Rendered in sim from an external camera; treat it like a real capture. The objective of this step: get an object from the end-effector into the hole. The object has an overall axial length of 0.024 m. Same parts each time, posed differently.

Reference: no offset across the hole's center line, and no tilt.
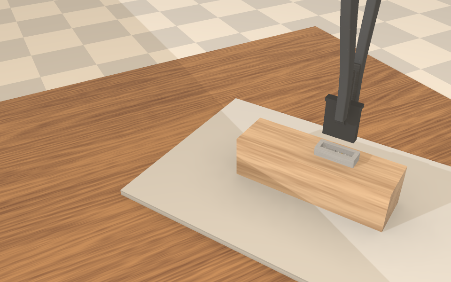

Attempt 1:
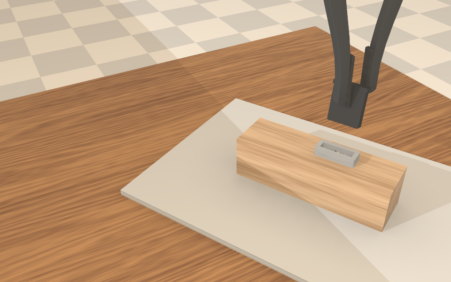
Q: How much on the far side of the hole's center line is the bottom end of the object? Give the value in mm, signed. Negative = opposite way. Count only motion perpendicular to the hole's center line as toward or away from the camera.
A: 5.2
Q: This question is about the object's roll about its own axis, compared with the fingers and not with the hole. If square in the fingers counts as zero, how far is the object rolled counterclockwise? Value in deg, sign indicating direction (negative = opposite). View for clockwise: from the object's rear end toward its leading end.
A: 26
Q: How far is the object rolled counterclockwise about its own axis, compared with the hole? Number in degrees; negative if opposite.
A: -5
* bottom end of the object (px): (343, 123)

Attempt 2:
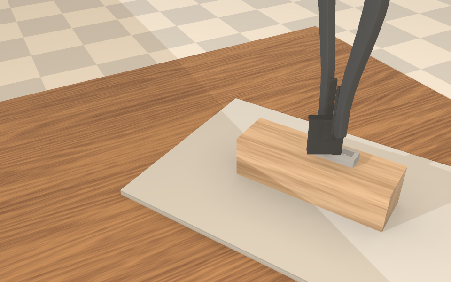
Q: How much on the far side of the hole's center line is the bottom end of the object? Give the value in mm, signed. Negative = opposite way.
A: -8.2
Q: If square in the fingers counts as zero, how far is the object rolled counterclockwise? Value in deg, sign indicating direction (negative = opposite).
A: -21
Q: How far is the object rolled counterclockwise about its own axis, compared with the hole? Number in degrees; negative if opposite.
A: 32
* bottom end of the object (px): (323, 152)

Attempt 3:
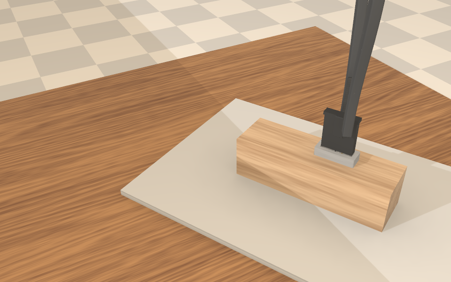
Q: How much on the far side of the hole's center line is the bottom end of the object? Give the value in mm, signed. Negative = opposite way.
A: 0.1
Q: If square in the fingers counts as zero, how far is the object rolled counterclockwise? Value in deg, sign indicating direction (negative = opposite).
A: -26
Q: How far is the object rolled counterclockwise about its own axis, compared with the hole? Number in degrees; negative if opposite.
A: 0
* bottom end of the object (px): (337, 149)

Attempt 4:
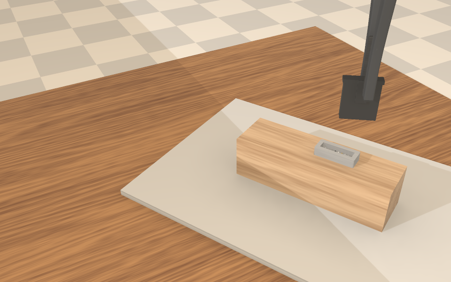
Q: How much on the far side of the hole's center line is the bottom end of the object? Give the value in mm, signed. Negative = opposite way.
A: -5.3
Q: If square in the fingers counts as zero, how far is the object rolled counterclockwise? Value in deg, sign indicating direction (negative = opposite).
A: 0
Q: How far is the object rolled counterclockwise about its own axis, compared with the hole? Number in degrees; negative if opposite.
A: 25
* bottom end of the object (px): (356, 117)

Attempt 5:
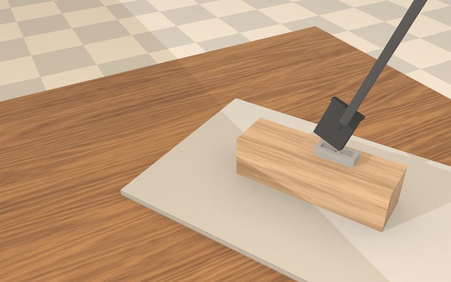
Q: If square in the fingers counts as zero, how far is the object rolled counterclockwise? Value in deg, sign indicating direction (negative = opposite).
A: -13
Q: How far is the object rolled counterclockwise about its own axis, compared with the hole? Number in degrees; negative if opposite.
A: -6
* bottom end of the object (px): (327, 140)

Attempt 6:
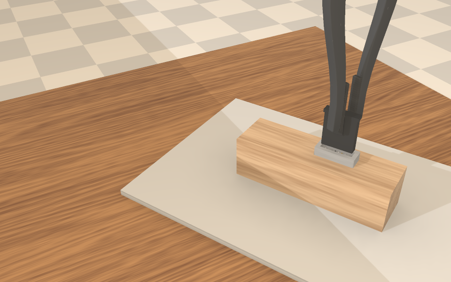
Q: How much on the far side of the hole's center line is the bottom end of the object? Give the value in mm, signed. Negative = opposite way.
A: -0.2
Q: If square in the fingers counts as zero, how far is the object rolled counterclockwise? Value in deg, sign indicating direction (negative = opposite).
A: 19
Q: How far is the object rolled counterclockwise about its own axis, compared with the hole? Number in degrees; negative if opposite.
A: 0
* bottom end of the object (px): (337, 146)

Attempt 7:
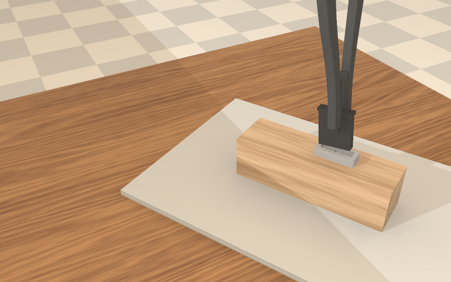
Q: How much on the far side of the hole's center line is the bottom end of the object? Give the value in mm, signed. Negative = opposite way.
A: -1.7
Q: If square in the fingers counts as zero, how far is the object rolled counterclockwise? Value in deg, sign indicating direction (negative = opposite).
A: 0
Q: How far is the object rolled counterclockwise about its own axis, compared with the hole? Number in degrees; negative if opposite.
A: 0
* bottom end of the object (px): (335, 145)
